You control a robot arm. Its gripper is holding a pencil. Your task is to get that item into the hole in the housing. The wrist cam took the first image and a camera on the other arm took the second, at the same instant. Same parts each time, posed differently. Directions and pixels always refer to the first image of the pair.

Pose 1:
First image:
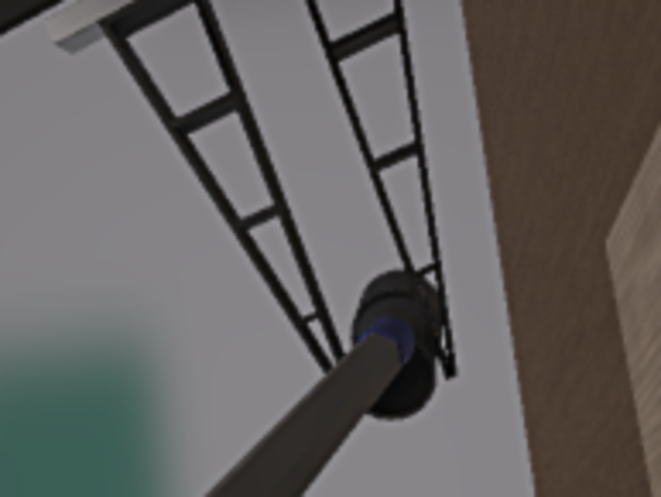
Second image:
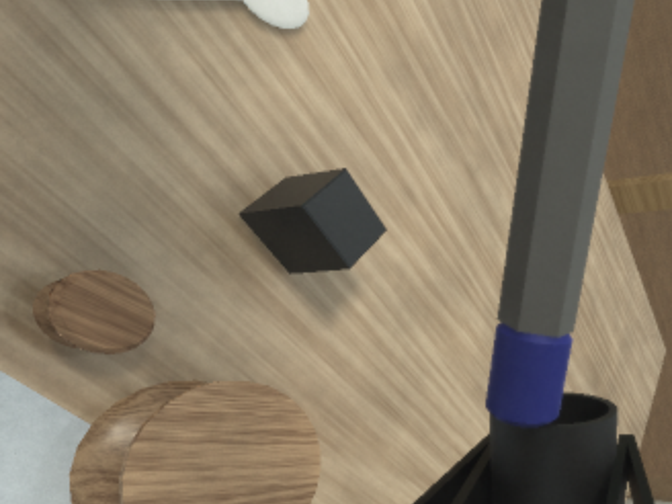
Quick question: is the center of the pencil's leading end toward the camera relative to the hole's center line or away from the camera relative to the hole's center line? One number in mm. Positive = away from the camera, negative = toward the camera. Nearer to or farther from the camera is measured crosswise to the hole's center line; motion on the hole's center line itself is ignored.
-8.4

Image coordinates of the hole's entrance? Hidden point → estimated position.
[390, 376]

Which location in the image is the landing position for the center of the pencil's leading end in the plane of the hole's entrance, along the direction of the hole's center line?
[392, 339]

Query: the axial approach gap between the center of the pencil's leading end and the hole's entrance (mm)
0.9 mm

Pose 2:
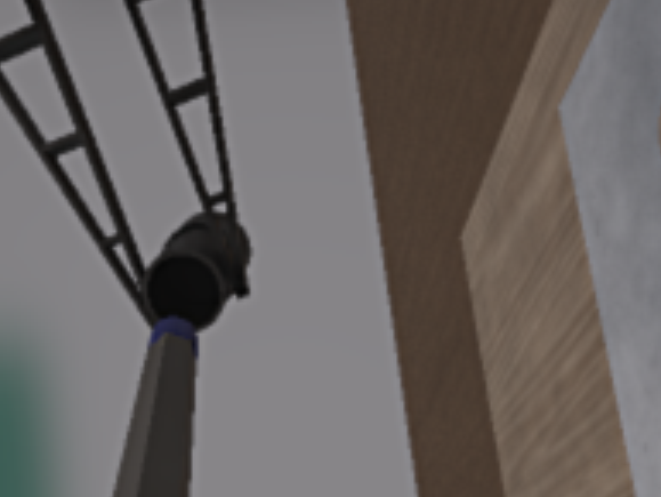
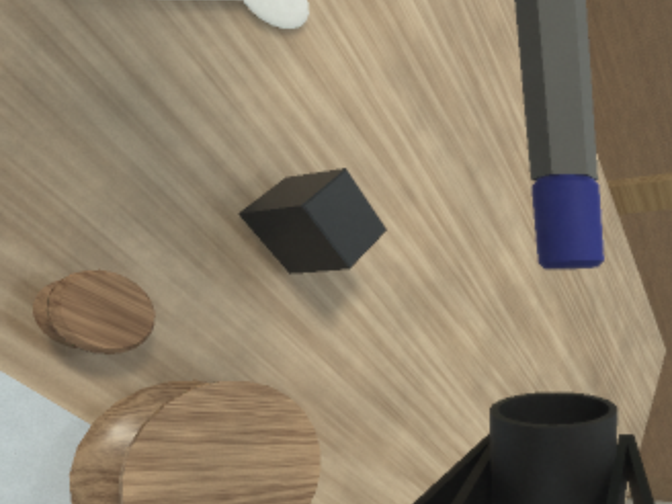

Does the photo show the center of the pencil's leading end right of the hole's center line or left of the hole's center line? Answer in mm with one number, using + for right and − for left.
0.7

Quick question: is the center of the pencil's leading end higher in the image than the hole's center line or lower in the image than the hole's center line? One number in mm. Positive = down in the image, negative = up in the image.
6.1

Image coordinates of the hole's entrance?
[183, 292]

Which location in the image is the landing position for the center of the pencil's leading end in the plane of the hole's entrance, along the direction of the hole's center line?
[187, 317]

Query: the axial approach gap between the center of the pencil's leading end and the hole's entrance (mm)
21.9 mm

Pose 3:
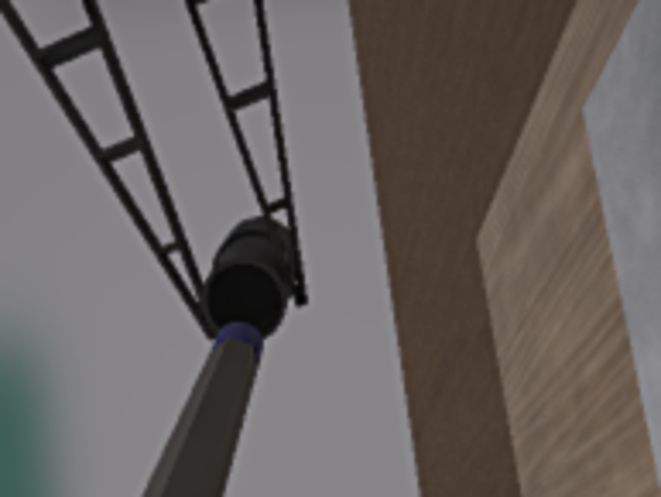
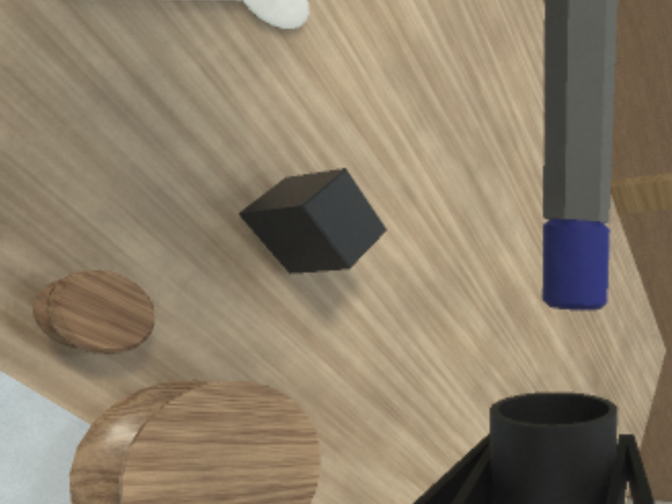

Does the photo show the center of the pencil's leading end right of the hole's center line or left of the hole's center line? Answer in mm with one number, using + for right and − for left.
0.2

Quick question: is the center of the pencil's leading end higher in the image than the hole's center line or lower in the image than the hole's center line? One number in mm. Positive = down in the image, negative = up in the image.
6.3

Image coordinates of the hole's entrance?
[244, 301]

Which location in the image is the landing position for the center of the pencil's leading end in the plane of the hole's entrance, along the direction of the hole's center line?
[245, 328]

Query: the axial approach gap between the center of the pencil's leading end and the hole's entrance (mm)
15.7 mm
